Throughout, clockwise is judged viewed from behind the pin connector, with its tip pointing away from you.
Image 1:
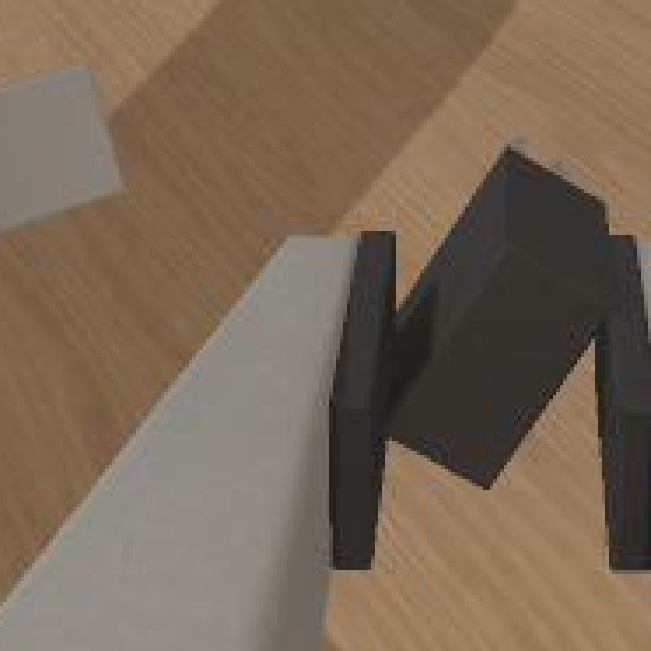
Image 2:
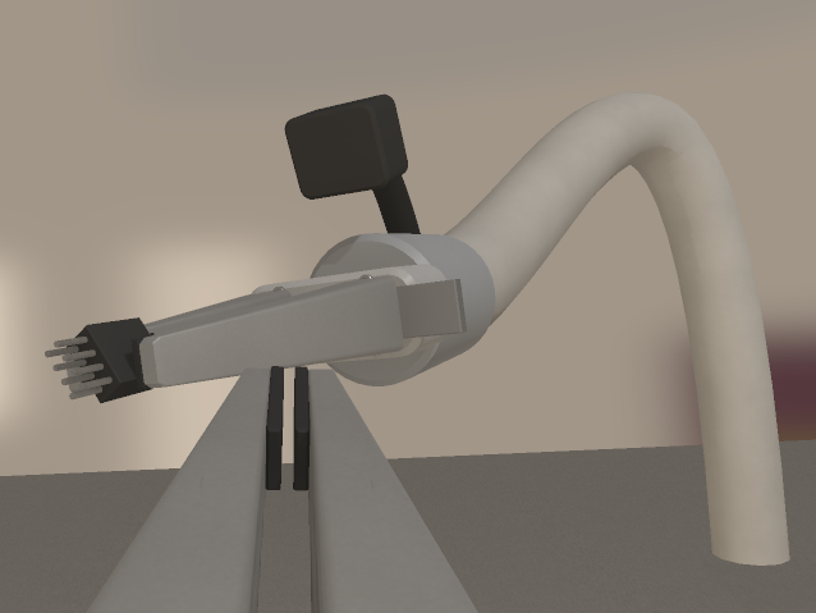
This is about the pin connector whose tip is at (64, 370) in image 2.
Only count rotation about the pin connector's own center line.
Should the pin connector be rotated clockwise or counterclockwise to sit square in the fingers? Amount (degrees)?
Counterclockwise, 31°
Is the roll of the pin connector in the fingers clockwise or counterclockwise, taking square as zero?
Clockwise
